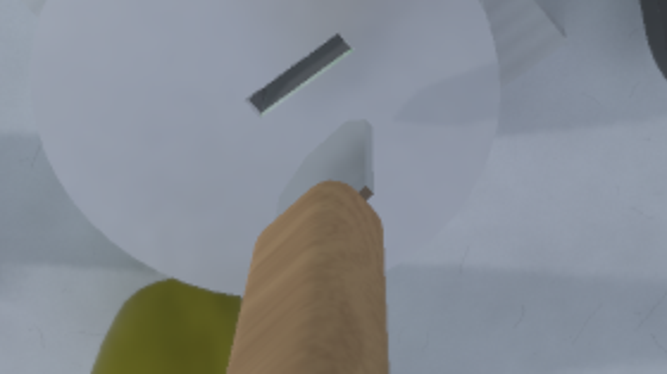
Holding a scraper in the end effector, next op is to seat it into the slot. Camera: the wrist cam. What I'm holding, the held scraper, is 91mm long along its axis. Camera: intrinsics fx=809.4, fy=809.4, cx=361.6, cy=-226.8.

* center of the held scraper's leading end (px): (327, 140)
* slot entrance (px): (298, 75)
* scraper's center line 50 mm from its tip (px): (311, 320)
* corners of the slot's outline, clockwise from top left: (247, 100), (338, 34), (350, 49), (260, 115)
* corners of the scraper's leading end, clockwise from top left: (305, 156), (346, 121), (349, 124), (309, 160)
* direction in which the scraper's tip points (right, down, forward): [0.00, -0.03, 1.00]
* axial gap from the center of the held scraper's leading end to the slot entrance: 8.9 mm
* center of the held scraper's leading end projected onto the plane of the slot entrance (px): (330, 113)
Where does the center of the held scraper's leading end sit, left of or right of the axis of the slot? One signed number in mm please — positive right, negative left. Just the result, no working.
7.5
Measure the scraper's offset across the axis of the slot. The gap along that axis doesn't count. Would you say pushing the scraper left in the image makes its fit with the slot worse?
No
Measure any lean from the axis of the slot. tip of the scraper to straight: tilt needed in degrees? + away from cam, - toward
-9°
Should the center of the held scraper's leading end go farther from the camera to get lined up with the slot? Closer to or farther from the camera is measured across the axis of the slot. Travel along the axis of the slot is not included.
no
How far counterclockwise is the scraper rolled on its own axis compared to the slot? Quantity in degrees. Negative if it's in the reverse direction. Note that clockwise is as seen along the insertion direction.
4
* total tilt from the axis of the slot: 9 degrees
